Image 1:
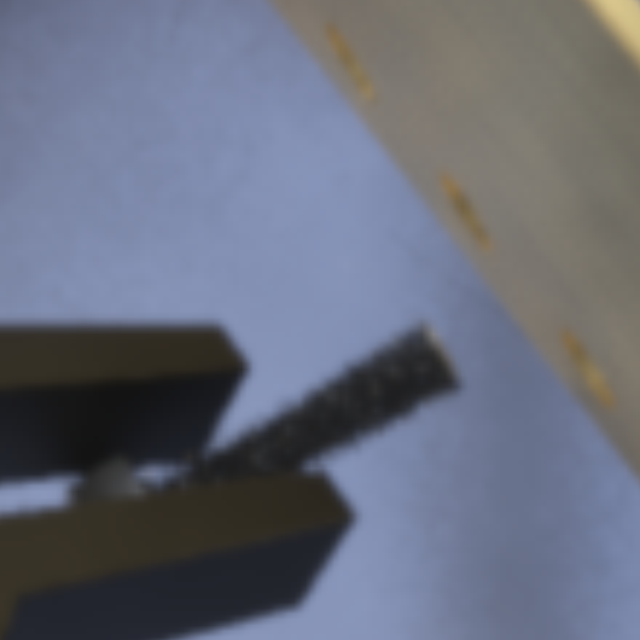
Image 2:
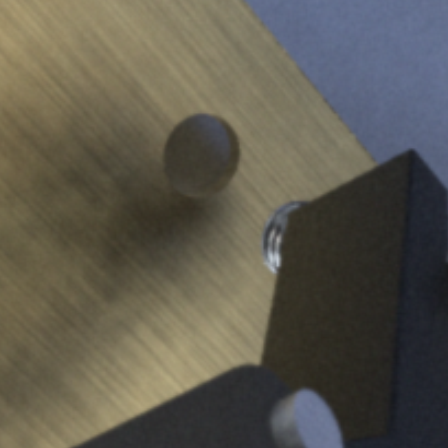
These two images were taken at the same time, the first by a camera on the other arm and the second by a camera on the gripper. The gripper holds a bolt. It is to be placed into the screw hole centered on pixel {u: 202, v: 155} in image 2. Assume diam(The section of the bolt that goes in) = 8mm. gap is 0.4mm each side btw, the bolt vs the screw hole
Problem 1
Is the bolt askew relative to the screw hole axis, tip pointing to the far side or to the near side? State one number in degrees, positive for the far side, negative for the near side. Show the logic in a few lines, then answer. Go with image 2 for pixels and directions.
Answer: If it were straight, the bolt would be seen about 32° from end-on
It's seen about 34° from end-on
Its back end leans 34 - 32 = 2° to the far side, so its tip points to the near side
=> -2

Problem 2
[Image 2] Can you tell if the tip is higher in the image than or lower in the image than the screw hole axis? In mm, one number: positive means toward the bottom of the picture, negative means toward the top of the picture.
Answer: 5.5

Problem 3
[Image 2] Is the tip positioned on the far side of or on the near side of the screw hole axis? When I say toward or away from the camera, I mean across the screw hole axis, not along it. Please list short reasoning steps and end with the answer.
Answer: Image 2: tip at [292, 238], screw hole at [202, 155]
Image 1: tip at [443, 354], screw hole at [588, 369]
Let g be the gap along the axis, d the offset away from image 2's camera, and s the offset downward in image 2
s ≈ 5.5 mm
In image 2 it looks 10.7 mm out along the axis: 0.47 g + 0.88 d - 0.03 s = 10.7
In image 1 it looks 10.5 mm out along the axis: 0.98 g + 0.15 d - 0.11 s = 10.5
Solving: g = 10.3 mm, d = 6.9 mm
=> Far side
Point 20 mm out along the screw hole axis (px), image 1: [409, 486]
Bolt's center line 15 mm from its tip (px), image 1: [303, 434]
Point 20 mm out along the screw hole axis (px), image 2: [302, 181]
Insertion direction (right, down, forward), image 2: [-0.58, -0.09, 0.81]
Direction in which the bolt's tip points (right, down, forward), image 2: [-0.59, -0.13, 0.79]
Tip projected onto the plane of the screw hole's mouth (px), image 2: [242, 222]
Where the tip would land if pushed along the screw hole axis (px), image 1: [534, 295]

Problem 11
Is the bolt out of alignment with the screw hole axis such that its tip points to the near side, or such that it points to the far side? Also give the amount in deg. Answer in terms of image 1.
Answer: 0°
